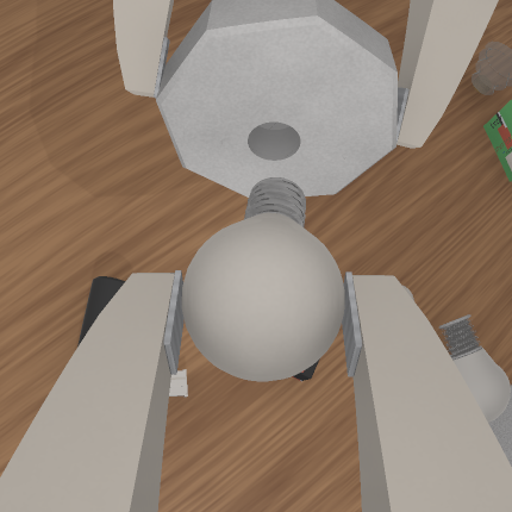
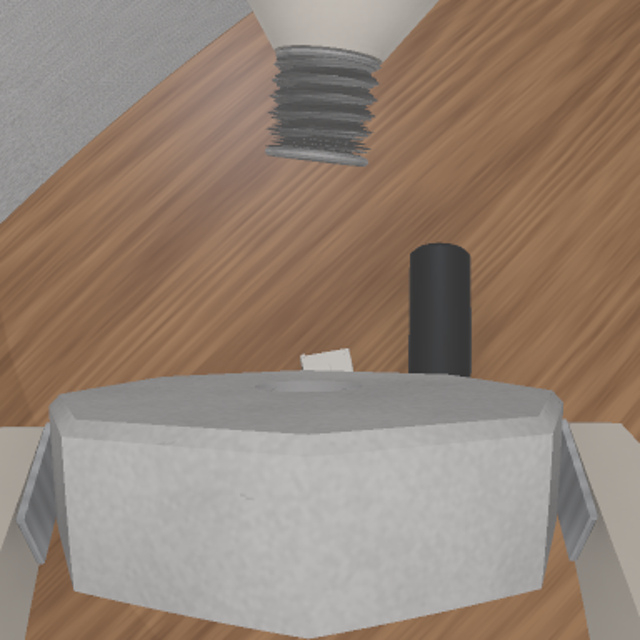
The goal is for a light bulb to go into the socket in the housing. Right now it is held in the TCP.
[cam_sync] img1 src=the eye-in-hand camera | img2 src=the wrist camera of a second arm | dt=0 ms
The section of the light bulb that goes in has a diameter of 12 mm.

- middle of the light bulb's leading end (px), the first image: (277, 199)
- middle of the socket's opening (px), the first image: (274, 141)
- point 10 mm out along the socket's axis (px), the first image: (273, 170)
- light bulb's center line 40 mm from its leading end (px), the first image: (254, 359)
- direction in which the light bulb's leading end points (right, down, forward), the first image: [0.13, -0.71, 0.69]
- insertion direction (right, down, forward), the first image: [0.05, -0.84, 0.54]
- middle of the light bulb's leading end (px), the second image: (316, 160)
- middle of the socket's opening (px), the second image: (308, 385)
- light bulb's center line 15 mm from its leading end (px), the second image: (331, 30)
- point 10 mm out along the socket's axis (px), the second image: (308, 303)
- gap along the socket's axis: 26.0 mm
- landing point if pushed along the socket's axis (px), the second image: (318, 393)
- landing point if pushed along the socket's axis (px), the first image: (277, 117)
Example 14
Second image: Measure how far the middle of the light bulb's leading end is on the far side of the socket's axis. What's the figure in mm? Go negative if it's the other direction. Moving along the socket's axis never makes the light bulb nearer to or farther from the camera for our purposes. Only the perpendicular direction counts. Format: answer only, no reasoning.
-8.0
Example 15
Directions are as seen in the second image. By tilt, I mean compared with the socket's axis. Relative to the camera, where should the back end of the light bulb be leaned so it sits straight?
Away from the camera
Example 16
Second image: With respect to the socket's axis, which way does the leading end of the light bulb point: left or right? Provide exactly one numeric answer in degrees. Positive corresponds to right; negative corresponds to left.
-7
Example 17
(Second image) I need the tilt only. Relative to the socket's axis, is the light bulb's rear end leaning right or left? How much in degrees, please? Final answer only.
right, 7 deg
